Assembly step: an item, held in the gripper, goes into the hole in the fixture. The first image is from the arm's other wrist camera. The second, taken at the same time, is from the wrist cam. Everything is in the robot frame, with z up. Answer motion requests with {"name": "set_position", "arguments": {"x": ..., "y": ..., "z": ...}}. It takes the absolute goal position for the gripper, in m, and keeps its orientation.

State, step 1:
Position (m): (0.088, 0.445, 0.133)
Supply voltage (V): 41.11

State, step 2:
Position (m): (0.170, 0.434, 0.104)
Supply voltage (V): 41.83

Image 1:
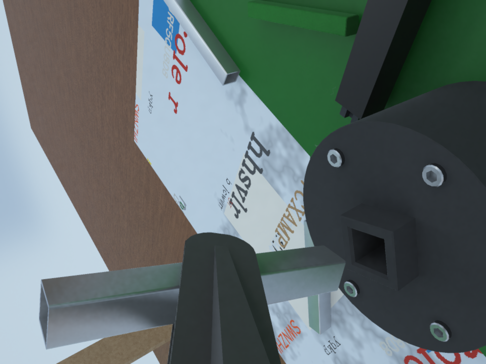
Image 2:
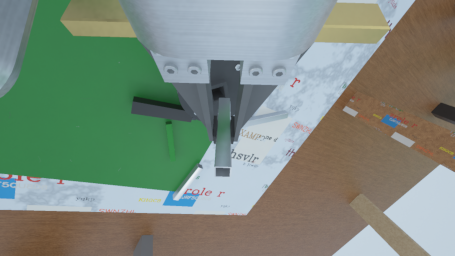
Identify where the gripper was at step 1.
(0.088, 0.445, 0.133)
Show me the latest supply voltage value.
41.83 V
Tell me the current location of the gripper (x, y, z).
(0.170, 0.434, 0.104)
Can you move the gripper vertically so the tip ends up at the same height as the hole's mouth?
{"name": "set_position", "arguments": {"x": 0.170, "y": 0.434, "z": 0.093}}
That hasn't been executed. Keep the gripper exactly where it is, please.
{"name": "set_position", "arguments": {"x": 0.170, "y": 0.434, "z": 0.104}}
